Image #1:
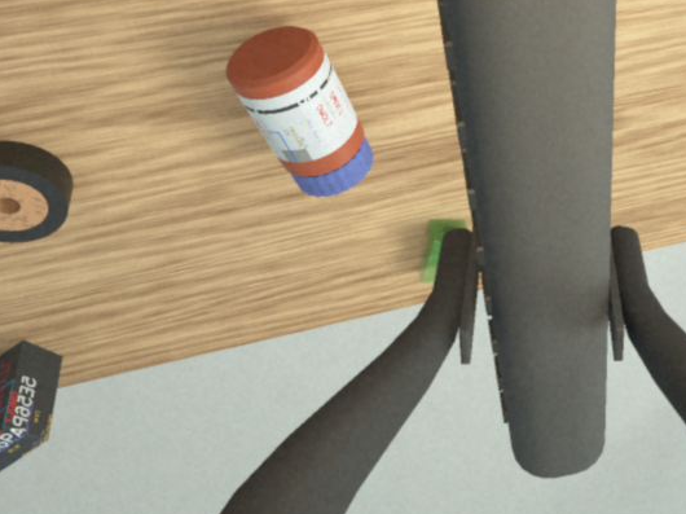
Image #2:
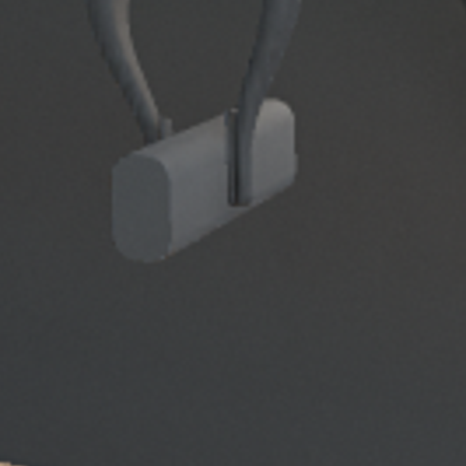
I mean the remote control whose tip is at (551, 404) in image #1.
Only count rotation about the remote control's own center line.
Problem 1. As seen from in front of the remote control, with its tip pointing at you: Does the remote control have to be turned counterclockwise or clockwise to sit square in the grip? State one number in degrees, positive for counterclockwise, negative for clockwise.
9

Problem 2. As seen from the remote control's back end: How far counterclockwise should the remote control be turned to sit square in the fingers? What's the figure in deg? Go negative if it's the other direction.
-9

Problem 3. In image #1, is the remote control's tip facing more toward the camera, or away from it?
away

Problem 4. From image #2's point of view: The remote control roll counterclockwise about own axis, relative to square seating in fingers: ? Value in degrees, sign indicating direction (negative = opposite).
-9
